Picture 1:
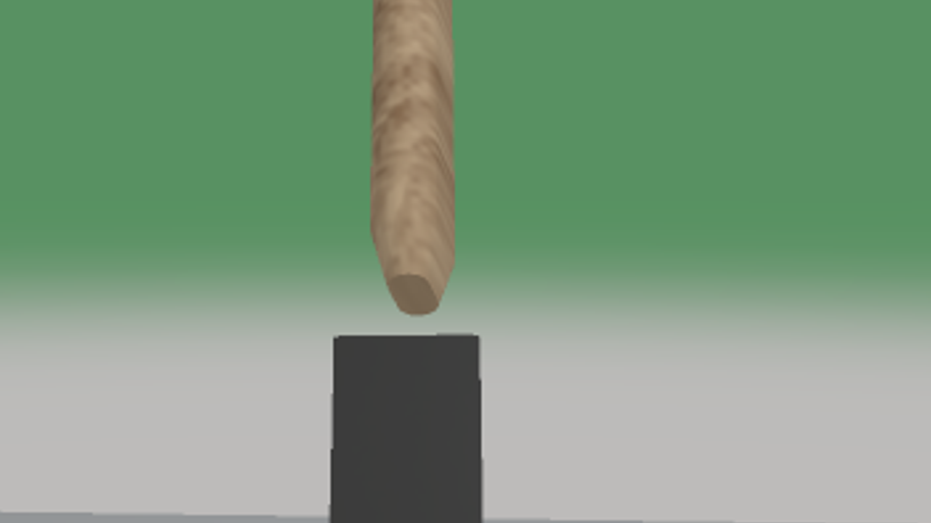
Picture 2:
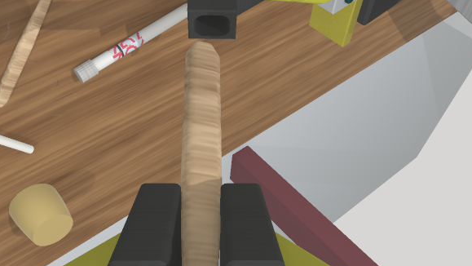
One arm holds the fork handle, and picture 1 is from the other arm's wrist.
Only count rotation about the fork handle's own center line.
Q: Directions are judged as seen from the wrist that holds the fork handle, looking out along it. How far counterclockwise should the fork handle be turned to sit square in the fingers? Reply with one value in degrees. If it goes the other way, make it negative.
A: 15.8
